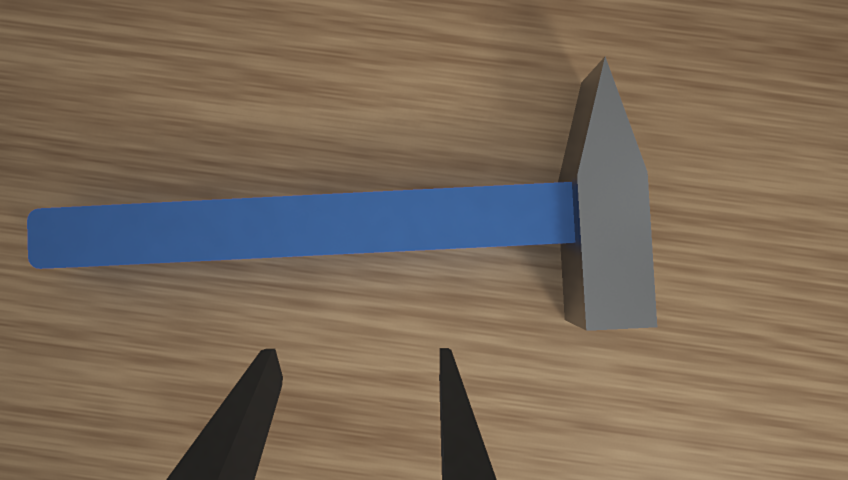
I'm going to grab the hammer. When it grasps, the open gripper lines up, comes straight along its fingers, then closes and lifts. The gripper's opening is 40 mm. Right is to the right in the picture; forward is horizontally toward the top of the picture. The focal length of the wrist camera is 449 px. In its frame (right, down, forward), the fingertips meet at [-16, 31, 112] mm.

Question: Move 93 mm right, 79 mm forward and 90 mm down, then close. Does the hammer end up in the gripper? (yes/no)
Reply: yes

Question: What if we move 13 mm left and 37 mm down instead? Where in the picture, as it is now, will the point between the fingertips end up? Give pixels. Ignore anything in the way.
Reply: [335, 335]

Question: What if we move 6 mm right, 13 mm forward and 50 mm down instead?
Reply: [397, 293]

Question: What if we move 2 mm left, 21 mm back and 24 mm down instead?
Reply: [365, 413]
